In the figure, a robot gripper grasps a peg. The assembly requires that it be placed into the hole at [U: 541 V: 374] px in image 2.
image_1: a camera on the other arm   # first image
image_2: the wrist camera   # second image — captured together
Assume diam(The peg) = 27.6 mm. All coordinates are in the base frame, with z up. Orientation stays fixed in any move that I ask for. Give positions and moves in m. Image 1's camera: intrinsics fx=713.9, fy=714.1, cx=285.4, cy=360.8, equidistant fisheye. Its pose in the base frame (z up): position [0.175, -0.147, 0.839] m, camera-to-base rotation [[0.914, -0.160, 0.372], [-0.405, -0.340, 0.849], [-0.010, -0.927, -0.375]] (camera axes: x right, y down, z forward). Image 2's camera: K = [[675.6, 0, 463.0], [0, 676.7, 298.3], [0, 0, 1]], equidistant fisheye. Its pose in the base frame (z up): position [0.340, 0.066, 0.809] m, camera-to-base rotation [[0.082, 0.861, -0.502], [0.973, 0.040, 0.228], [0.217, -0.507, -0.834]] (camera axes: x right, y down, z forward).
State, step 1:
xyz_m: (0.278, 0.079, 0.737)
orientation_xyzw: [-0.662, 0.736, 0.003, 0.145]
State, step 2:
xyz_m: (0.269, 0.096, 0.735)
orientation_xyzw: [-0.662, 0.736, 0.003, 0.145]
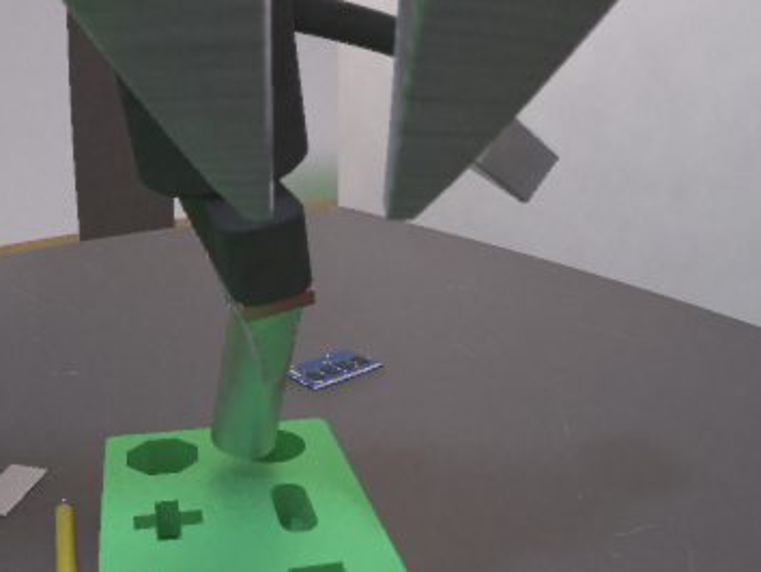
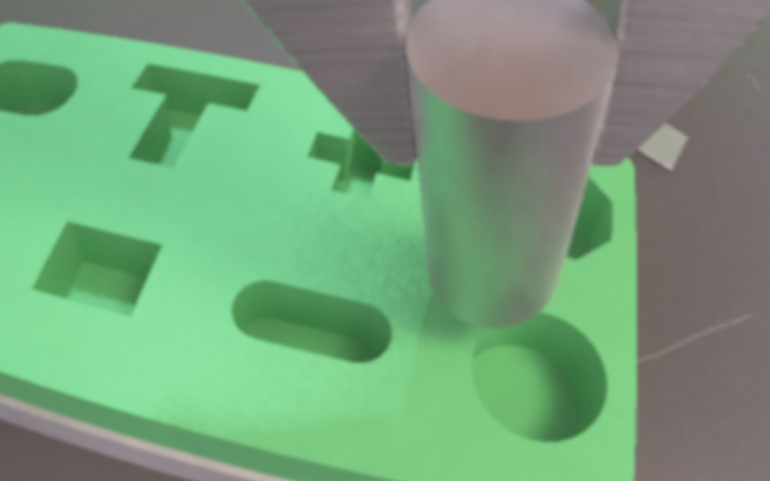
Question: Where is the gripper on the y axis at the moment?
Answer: 0.096
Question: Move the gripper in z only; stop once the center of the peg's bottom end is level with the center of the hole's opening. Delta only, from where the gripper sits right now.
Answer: (0.000, 0.000, -0.014)
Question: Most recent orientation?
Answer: [-0.662, 0.736, 0.003, 0.145]
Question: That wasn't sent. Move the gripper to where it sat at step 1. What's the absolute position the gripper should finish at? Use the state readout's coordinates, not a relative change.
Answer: (0.278, 0.079, 0.737)
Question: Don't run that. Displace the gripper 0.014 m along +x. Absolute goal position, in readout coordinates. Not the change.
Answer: (0.283, 0.096, 0.735)
